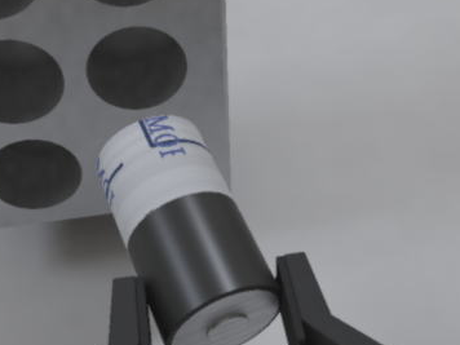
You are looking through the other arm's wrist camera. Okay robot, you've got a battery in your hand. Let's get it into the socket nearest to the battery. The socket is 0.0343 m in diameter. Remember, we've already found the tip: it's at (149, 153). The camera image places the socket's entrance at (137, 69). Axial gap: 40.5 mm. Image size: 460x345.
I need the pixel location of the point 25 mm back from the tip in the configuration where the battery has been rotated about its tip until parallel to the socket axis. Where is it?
(157, 211)
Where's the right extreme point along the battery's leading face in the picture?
(199, 137)
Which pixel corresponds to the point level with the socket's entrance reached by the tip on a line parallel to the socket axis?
(139, 77)
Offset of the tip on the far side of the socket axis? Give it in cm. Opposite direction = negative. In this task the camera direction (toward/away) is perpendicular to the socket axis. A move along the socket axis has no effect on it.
0.34
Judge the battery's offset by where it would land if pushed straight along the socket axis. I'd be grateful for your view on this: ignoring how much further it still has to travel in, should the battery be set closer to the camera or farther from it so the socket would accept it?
closer
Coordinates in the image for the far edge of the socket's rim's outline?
(142, 109)
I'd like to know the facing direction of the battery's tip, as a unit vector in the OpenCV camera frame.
[-0.40, -0.70, 0.59]
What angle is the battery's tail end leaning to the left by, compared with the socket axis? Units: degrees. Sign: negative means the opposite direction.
-13
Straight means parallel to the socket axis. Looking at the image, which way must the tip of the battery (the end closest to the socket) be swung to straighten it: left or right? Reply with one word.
right
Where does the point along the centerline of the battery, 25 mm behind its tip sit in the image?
(177, 217)
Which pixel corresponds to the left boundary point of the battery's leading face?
(96, 170)
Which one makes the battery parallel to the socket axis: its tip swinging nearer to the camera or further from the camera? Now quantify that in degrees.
10 degrees further
